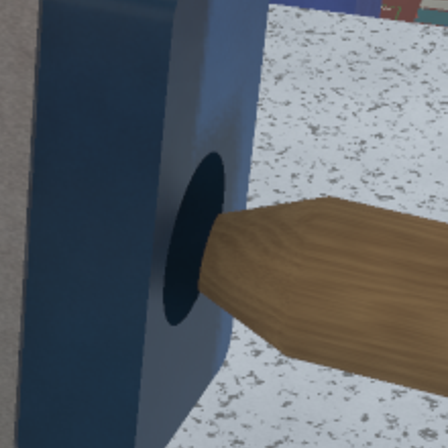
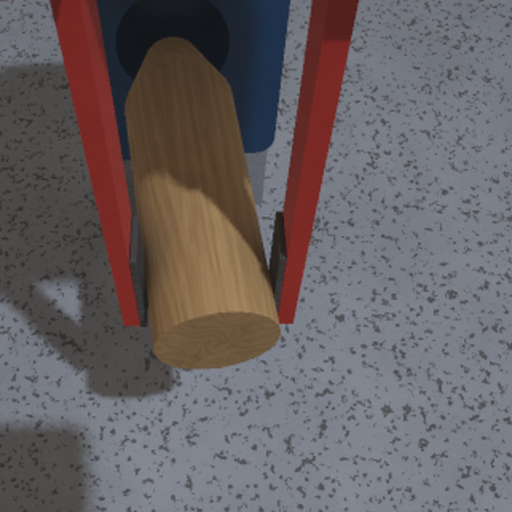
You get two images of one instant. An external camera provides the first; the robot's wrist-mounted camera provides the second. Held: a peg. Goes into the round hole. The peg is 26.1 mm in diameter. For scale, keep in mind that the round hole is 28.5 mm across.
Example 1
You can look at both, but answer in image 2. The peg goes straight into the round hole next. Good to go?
Not yet. Tilt the peg's back end 5° left and 3° towards the camera, pivoting on its tip. Shift the peg 1.5 mm towards the camera. Then slide it straight in.
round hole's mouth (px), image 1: (194, 239)
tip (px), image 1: (210, 252)
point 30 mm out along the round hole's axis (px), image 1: (381, 281)
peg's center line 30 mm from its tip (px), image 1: (399, 298)
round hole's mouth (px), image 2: (172, 45)
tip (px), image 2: (171, 59)
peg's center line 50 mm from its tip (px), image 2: (198, 225)
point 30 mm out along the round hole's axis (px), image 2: (177, 134)
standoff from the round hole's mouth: 3.0 mm
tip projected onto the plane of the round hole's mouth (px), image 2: (170, 51)
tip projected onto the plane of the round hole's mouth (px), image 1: (192, 248)
